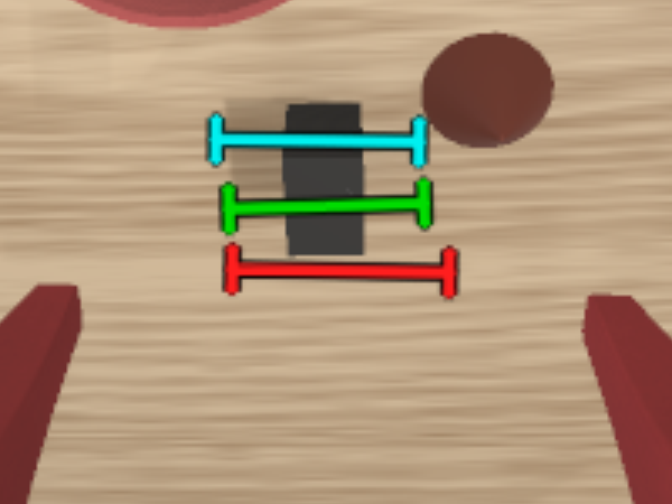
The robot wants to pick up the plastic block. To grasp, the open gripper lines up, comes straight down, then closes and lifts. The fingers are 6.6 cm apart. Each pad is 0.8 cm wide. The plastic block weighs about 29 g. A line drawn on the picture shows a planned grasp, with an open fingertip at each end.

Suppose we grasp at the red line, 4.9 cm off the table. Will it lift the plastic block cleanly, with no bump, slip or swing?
No
